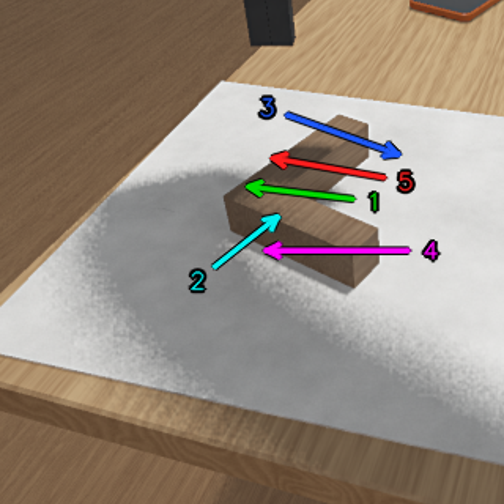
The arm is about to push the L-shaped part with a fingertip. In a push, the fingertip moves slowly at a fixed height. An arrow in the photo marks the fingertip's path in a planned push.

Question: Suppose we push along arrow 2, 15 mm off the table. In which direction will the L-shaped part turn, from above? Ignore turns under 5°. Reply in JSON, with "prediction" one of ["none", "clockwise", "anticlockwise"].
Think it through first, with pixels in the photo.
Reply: The push goes from [214, 266] to [277, 216].
In the photo, it goes mostly right.
The center of mass is at [308, 196].
The push's line passes through the center of mass.
Pushing right, through the center of mass, slides it with almost no turn.
Answer: {"prediction": "none"}
